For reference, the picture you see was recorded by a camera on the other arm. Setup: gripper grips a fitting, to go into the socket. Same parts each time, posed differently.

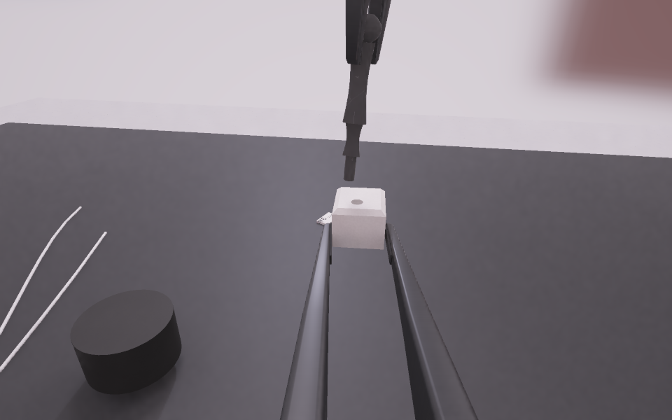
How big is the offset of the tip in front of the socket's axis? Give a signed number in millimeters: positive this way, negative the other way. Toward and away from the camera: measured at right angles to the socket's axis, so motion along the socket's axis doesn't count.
-1.7
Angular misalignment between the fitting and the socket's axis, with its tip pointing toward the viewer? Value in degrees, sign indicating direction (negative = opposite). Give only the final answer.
4
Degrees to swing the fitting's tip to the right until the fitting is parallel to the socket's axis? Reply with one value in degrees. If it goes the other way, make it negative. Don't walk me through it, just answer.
4
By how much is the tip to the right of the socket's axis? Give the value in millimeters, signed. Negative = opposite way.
-3.8
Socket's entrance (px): (357, 201)
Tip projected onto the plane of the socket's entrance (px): (348, 200)
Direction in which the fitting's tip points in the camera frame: [-0.08, 0.92, 0.39]

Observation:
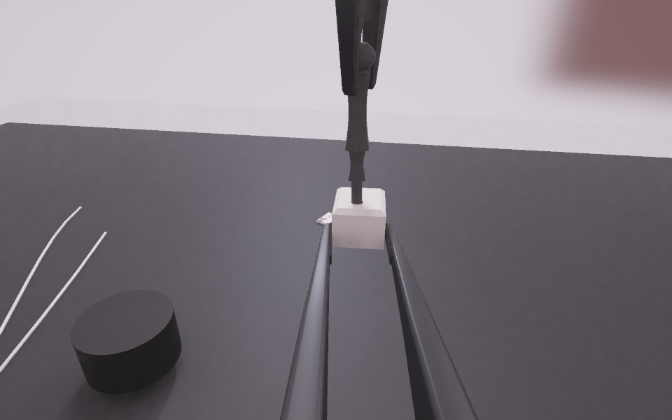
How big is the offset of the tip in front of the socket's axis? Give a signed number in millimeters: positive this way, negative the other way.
0.2
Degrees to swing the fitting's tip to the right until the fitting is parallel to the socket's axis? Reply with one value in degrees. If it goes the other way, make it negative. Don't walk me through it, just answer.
-1
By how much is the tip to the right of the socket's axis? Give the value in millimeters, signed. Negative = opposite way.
-0.1
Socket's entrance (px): (357, 201)
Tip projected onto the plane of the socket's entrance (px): (356, 202)
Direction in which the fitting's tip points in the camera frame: [0.02, 0.89, 0.46]

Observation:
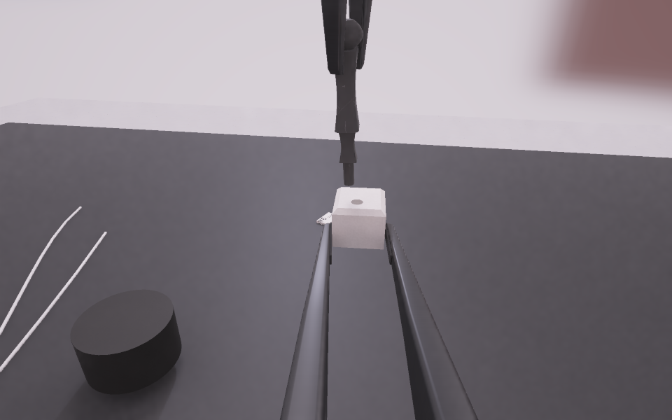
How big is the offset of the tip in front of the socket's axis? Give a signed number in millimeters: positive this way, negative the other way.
-1.6
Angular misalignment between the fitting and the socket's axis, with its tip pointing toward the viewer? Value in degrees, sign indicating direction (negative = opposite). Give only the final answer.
-4
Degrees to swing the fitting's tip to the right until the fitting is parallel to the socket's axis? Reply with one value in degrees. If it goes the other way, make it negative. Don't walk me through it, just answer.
-3
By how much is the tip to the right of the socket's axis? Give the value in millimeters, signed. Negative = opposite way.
-3.6
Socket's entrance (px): (357, 201)
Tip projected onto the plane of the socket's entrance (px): (348, 200)
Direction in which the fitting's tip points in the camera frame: [0.04, 0.86, 0.51]

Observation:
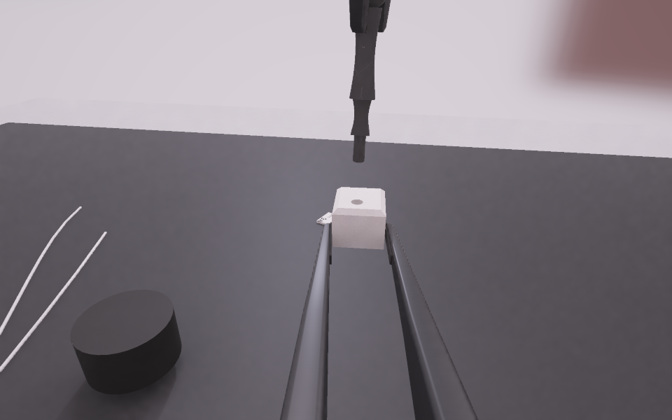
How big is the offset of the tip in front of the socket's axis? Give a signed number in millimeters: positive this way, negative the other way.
6.0
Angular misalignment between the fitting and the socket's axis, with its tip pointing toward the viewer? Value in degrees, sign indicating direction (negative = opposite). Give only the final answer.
1
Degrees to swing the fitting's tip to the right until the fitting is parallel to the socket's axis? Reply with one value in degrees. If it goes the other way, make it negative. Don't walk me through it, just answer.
2
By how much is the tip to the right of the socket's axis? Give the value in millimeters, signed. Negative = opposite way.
0.0
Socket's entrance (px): (357, 201)
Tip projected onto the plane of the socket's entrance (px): (356, 208)
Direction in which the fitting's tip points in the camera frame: [-0.04, 0.90, 0.44]

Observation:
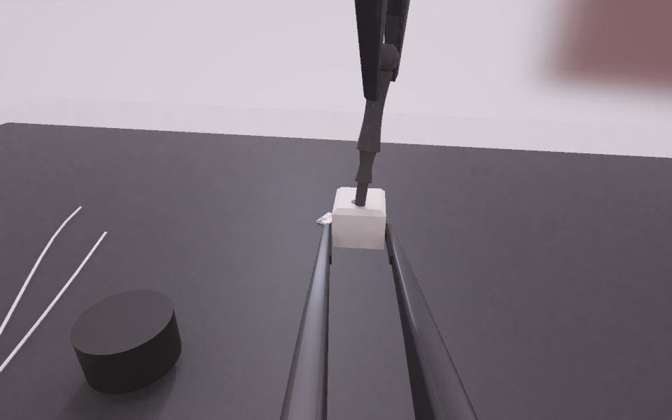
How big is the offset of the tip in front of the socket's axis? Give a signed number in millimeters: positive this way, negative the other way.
3.3
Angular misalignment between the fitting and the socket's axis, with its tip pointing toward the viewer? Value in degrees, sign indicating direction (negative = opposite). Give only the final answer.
5
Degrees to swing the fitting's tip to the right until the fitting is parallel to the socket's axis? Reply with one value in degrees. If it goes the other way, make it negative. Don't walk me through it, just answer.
6
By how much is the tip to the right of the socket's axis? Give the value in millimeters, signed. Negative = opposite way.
1.2
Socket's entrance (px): (357, 201)
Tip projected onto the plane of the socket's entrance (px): (359, 205)
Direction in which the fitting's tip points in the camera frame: [-0.11, 0.91, 0.39]

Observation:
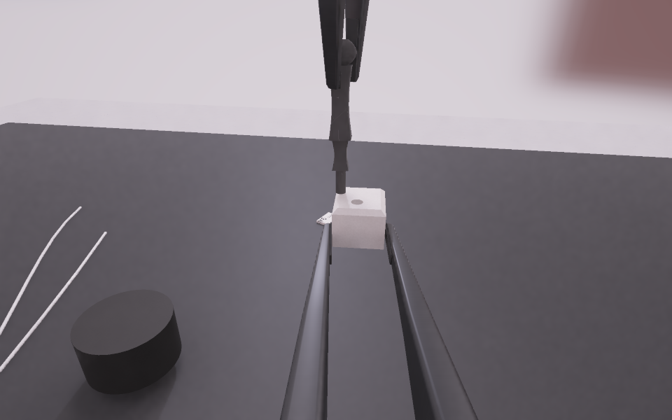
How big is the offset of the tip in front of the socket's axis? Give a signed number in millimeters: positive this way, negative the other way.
-8.6
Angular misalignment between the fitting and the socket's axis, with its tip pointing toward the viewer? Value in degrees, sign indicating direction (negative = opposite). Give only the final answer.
5
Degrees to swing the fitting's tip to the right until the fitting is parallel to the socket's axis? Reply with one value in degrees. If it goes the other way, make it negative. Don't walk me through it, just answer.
-1
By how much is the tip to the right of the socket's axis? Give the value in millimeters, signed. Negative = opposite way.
-7.2
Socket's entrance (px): (357, 201)
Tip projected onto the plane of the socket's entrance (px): (340, 193)
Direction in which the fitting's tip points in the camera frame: [0.01, 0.92, 0.38]

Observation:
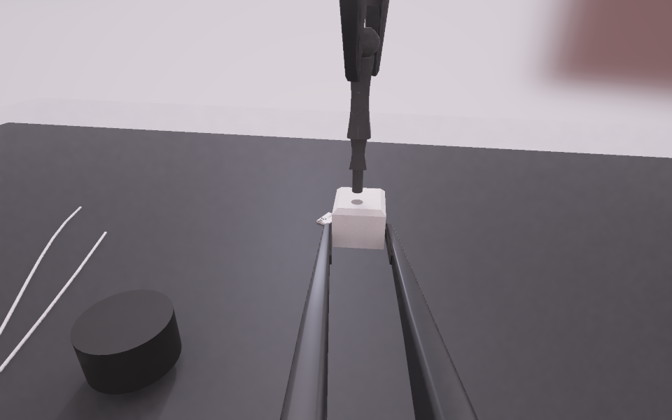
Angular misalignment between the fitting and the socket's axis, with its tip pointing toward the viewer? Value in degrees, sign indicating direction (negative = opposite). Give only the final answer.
0
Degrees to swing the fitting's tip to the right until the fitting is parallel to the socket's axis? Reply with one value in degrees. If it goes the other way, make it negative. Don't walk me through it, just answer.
0
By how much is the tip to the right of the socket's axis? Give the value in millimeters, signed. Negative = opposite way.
-0.1
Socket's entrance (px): (357, 201)
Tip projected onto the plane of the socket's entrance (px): (356, 201)
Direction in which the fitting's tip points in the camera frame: [0.00, 0.89, 0.46]

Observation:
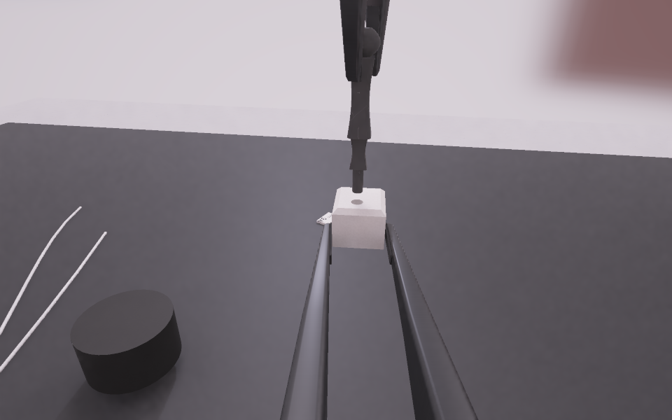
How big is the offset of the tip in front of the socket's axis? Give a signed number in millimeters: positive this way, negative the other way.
0.0
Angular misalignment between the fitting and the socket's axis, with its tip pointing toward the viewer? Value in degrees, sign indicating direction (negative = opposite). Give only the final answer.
0
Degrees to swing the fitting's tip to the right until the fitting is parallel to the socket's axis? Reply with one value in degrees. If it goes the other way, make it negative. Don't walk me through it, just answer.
0
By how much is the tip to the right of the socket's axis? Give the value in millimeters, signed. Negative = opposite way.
0.0
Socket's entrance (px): (357, 201)
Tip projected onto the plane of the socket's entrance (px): (357, 201)
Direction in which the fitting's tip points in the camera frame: [-0.01, 0.89, 0.46]
